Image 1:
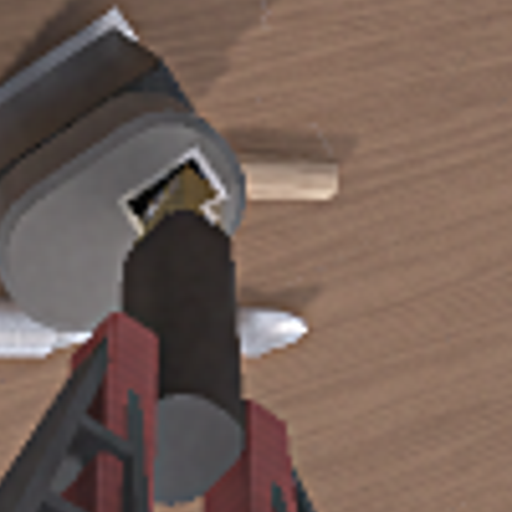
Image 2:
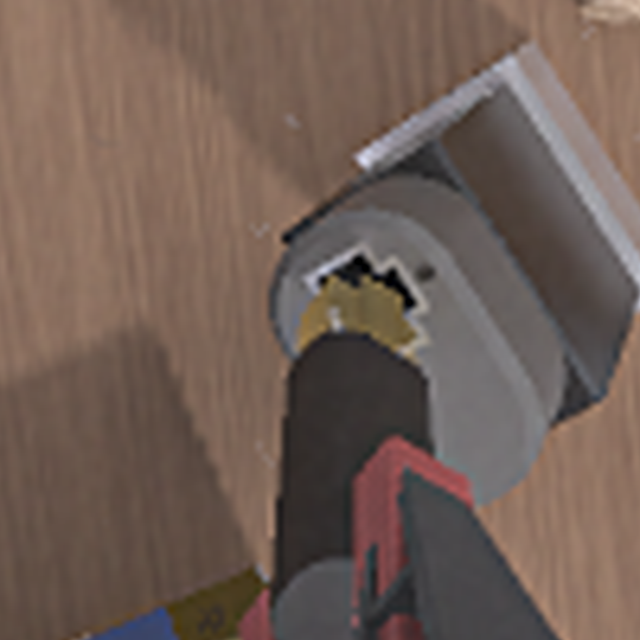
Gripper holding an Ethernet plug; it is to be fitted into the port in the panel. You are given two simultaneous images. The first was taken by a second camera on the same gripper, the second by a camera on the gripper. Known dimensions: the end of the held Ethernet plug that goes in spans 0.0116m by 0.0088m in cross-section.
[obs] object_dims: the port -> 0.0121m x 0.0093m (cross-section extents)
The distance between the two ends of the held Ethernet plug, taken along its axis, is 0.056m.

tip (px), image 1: (178, 205)
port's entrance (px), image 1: (172, 198)
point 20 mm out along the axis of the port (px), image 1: (201, 232)
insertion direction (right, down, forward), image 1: [-0.18, -0.20, 0.96]
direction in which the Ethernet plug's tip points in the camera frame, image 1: [0.02, -0.44, 0.90]
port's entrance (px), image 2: (366, 309)
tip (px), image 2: (357, 320)
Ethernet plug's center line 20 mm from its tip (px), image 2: (357, 409)
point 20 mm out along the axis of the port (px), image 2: (320, 360)
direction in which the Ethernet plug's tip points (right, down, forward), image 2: [0.02, -0.44, 0.90]
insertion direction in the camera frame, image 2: [0.28, -0.25, 0.93]
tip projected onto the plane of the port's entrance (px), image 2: (367, 309)
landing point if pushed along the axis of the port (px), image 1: (172, 198)
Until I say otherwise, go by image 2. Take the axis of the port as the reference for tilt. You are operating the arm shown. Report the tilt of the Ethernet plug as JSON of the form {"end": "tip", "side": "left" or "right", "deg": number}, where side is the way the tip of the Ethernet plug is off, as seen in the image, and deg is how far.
{"end": "tip", "side": "left", "deg": 14}
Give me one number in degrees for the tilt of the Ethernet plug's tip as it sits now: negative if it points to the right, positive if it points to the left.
+14°
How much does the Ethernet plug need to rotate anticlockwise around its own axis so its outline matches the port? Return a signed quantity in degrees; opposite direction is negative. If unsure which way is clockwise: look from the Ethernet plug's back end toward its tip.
-20
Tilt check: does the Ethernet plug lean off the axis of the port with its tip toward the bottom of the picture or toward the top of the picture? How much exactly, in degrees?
11 degrees up
